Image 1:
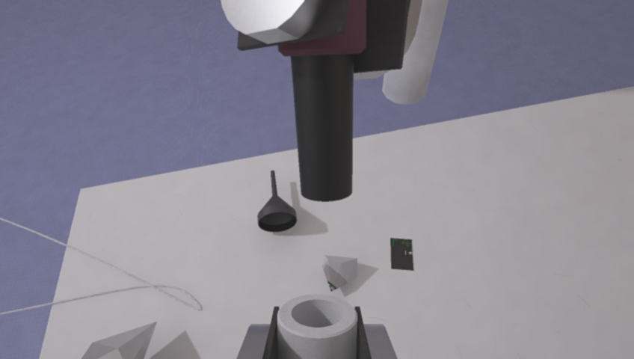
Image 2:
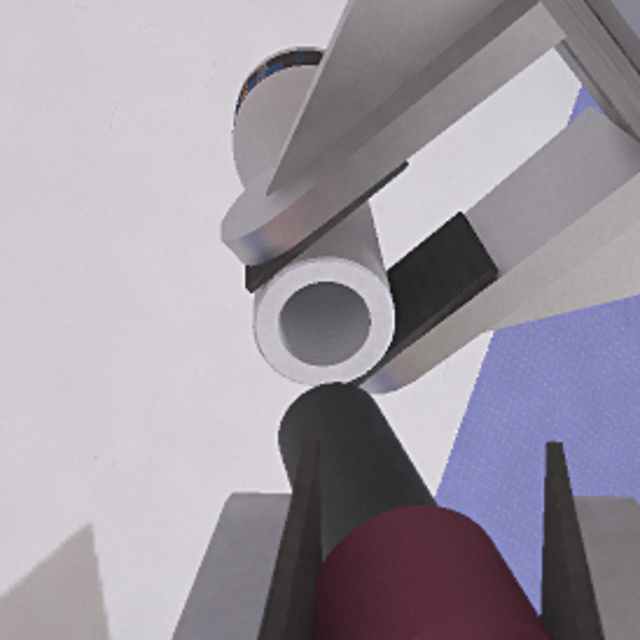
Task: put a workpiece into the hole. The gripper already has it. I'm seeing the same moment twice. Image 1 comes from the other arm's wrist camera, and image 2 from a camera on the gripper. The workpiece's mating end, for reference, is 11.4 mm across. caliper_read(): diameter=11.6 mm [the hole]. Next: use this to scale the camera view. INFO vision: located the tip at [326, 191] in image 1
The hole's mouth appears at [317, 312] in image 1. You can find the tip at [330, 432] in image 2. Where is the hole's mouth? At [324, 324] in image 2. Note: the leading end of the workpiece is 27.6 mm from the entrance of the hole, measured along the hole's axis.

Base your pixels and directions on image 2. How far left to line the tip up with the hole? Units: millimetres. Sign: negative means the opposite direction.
-0.4
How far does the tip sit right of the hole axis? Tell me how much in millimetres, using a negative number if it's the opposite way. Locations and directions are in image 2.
-0.4
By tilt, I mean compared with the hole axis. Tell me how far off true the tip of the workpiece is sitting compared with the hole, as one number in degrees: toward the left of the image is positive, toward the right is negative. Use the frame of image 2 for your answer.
9.7°
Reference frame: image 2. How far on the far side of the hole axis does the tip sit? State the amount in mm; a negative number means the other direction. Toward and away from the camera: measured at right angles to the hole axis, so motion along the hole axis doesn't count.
-1.9
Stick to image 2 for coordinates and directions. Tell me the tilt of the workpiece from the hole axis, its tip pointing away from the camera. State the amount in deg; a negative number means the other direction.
+3.5
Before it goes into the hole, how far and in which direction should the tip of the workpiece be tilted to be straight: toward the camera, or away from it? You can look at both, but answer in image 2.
3.5° toward the camera
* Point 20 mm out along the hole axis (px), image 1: [317, 226]
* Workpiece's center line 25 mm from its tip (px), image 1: [322, 65]
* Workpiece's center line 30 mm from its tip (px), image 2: [414, 618]
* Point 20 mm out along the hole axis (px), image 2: [332, 408]
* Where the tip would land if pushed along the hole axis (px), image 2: [320, 310]
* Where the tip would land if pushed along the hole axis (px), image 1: [325, 314]
